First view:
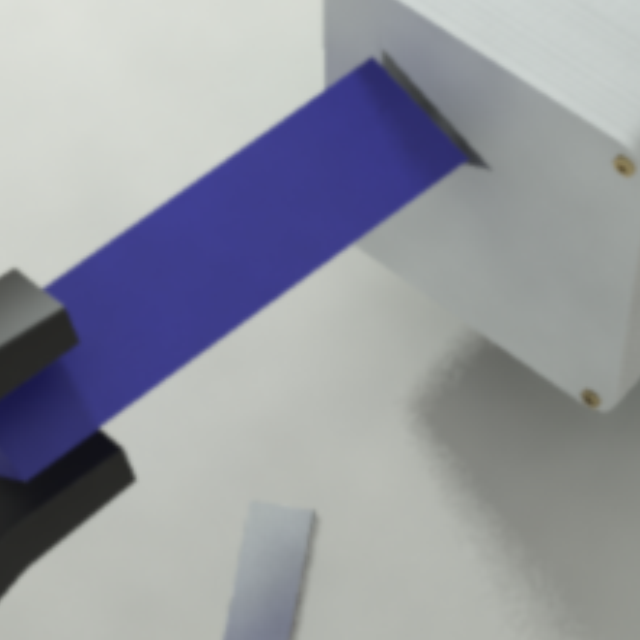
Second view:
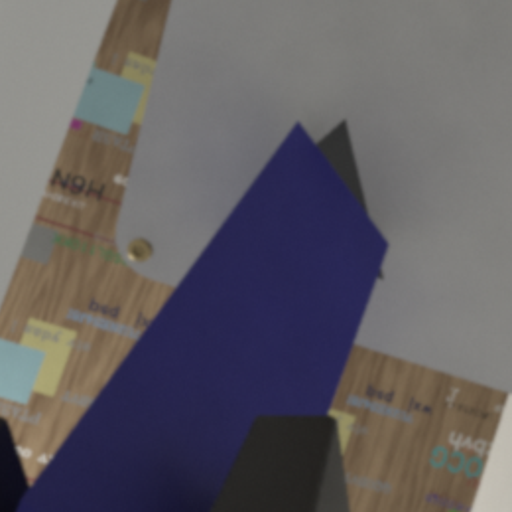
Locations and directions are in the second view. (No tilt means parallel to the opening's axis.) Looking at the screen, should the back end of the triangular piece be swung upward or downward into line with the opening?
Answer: upward
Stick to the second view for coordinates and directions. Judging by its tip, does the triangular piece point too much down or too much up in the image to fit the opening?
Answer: up
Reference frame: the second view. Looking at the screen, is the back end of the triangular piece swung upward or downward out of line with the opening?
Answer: downward
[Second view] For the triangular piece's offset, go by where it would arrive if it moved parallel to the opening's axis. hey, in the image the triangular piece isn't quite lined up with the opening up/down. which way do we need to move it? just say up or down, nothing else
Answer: down
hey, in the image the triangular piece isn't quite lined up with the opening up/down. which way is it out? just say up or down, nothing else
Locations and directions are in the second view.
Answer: up
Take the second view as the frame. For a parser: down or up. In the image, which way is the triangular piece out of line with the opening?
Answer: up
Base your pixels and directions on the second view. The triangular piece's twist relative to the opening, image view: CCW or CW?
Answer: CCW
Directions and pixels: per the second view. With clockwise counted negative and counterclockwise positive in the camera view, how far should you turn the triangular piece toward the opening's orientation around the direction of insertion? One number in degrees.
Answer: -21°
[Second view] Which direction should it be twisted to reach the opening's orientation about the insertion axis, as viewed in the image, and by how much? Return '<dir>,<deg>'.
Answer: clockwise,21
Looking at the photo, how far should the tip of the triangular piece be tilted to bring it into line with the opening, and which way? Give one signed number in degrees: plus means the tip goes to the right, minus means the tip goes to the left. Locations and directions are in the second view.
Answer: -3°
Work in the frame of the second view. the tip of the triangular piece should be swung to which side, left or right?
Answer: left
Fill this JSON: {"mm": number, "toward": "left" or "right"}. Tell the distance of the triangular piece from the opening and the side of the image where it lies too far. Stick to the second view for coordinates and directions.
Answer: {"mm": 1, "toward": "left"}
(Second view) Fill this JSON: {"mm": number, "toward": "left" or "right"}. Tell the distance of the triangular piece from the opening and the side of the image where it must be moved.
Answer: {"mm": 1, "toward": "right"}
